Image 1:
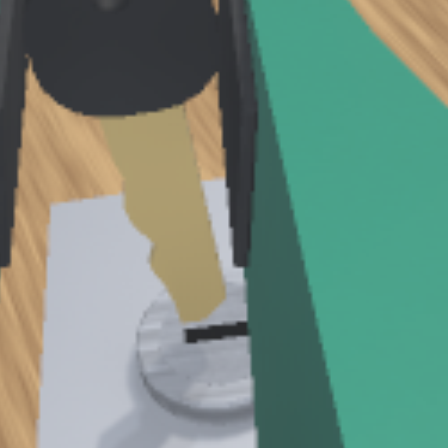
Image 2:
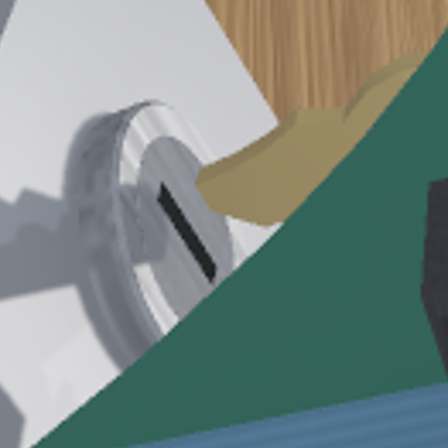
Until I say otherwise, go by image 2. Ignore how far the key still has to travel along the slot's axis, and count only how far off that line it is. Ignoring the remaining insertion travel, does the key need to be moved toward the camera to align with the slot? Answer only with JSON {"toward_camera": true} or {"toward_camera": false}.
{"toward_camera": false}
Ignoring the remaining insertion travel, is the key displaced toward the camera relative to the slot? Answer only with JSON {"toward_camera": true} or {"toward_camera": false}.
{"toward_camera": true}
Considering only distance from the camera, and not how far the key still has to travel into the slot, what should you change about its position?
Move it farther from the camera
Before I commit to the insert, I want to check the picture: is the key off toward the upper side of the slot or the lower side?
It's off toward the upper side in the picture.
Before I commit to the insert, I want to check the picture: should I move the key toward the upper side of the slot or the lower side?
Move it toward the lower side in the picture.
